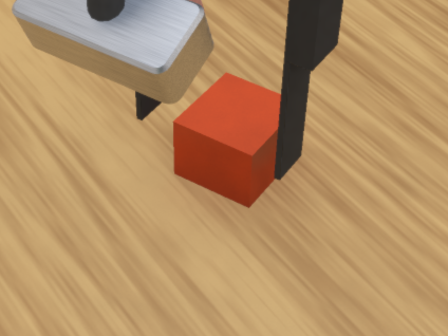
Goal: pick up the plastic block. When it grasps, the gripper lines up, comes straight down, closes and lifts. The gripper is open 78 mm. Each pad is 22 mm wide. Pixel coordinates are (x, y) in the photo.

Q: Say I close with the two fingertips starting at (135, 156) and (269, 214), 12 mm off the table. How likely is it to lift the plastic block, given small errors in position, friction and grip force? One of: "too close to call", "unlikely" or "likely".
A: too close to call
